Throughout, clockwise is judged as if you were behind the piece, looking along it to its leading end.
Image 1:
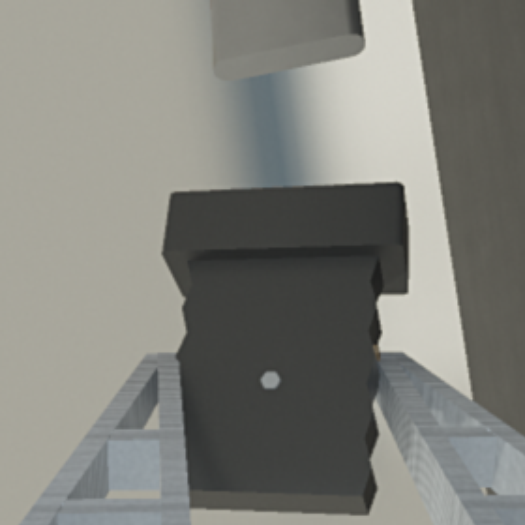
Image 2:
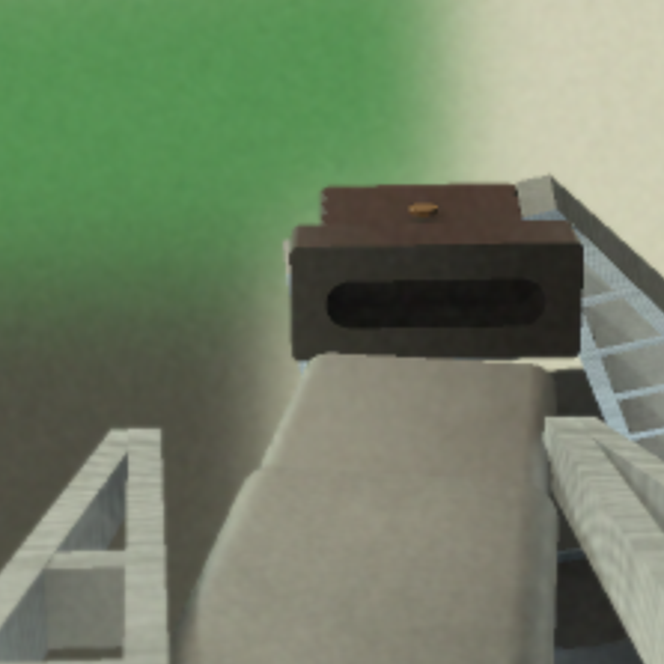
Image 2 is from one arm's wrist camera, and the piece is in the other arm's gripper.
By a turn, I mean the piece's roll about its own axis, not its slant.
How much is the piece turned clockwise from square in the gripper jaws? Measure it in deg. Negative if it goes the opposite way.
-15
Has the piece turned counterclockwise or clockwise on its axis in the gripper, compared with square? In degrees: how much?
15° counterclockwise
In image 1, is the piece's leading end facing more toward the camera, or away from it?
Away
